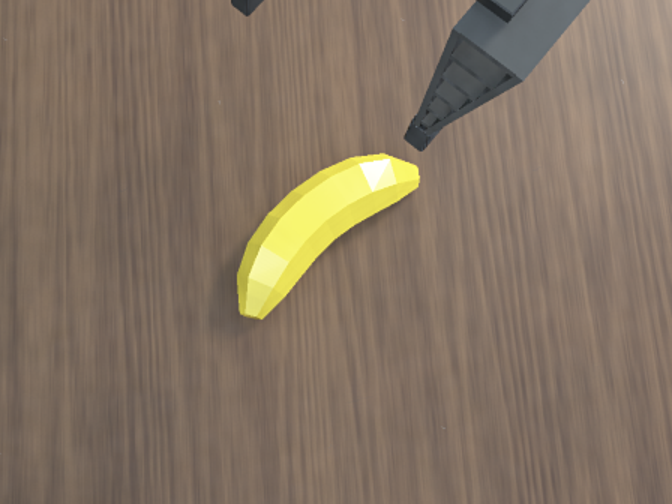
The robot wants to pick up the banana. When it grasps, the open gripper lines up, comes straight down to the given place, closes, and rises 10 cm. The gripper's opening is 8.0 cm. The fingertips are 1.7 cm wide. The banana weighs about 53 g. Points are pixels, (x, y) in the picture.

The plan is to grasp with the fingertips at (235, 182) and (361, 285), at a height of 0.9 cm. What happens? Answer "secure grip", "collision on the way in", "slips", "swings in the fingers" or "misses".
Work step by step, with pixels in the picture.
Way in: clear.
The fingers overlap it by 1.9 cm from their tips.
Width at the pads: 3.2 cm
Once gripped, the pads press on it head-on.
Weight: about 53 g
Center of mass: (318, 220), 1.3 cm horizontally from the middle of where it's gripped
The pads can hold that.
Answer: secure grip
